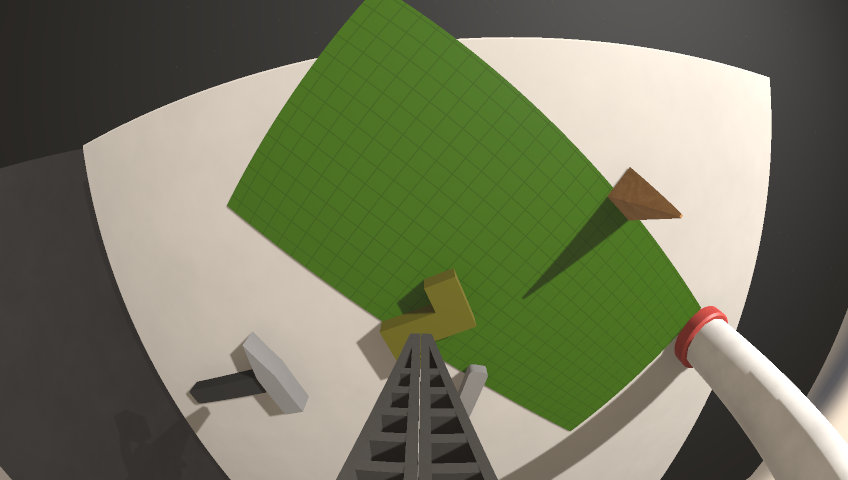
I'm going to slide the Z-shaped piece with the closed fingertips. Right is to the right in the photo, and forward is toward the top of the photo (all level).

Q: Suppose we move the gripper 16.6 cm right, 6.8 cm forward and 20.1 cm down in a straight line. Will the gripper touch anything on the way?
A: Yes
